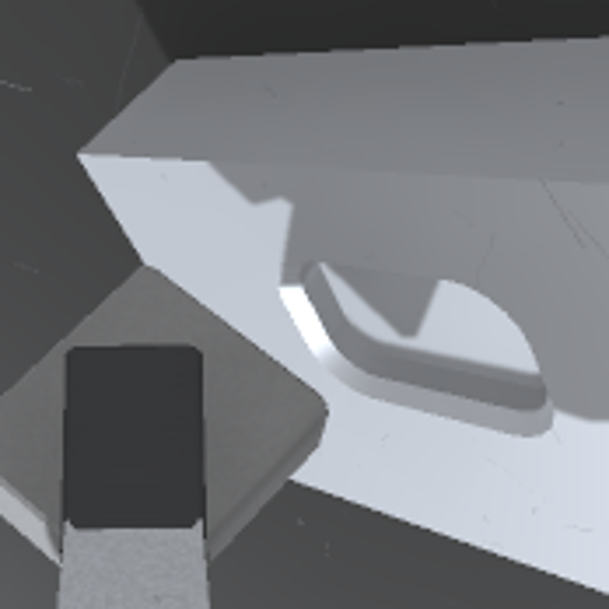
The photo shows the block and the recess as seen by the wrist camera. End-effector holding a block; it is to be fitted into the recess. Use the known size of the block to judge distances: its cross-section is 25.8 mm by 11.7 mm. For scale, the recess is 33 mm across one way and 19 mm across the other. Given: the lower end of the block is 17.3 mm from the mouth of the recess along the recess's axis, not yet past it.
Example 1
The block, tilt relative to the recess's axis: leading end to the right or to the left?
Right
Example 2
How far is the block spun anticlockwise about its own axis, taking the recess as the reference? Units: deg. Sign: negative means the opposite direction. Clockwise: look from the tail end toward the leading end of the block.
-38
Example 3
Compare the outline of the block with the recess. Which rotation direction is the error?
Clockwise
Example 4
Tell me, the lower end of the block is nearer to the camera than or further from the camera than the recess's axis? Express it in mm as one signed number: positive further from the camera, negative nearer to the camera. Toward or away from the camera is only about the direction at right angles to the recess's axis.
-5.1
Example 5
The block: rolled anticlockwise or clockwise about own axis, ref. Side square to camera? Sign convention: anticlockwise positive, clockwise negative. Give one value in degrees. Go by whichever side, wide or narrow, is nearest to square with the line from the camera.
18
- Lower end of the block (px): [232, 355]
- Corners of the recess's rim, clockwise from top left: [275, 267], [496, 302], [550, 433], [335, 379]
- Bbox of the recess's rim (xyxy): [275, 267, 550, 433]
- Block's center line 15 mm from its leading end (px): [137, 449]
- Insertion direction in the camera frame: [0.65, -0.71, 0.26]
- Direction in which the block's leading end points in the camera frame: [0.67, -0.69, 0.29]
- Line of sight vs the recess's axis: 61°
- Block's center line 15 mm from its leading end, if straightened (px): [140, 453]
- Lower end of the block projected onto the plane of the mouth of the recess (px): [332, 249]
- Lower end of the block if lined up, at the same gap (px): [311, 451]
